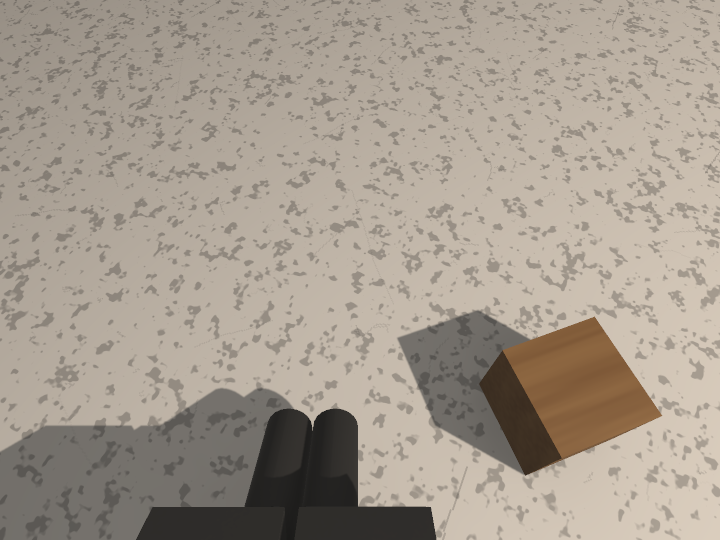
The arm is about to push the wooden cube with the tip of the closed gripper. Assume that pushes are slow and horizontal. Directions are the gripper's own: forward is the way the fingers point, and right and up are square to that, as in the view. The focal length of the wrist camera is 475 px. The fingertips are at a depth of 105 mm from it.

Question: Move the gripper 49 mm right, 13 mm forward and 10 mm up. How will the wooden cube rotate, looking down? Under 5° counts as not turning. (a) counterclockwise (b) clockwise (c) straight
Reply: b
